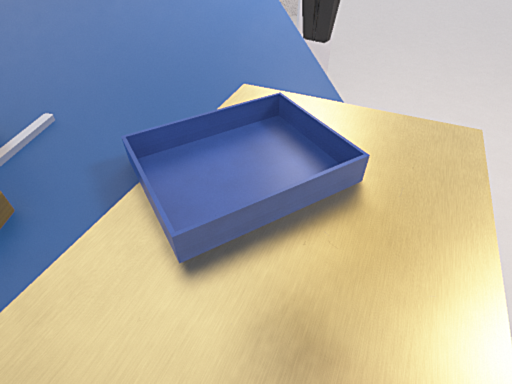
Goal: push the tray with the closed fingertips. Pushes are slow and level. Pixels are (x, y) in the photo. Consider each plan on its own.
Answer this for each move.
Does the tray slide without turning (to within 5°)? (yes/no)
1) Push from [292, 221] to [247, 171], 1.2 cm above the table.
yes
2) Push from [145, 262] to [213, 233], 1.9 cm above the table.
no
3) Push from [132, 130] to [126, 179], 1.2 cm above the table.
no
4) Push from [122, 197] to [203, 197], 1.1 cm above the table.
no
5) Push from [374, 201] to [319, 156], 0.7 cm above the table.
no
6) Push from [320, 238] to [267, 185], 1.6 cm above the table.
yes
